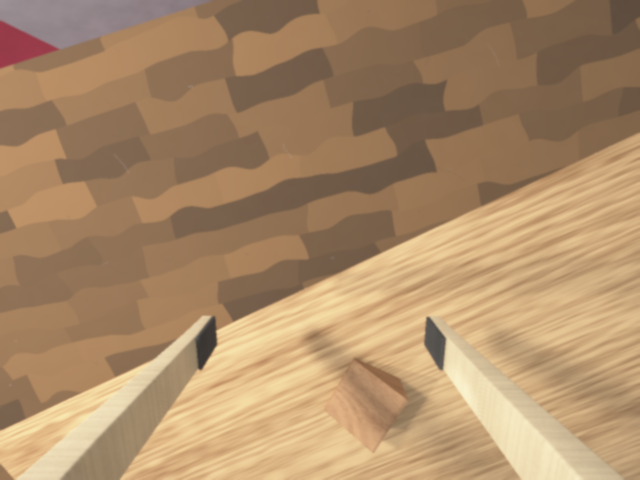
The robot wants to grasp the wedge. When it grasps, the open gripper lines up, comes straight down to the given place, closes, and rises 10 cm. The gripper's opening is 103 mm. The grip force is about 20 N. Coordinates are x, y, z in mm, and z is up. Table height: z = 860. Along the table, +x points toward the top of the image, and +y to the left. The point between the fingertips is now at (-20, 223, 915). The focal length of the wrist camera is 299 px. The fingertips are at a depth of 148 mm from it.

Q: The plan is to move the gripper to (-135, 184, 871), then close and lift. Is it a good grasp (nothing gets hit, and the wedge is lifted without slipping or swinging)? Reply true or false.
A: false

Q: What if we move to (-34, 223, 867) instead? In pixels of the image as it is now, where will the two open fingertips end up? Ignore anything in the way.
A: (242, 312) and (398, 312)

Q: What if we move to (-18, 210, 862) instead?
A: (264, 286) and (418, 286)
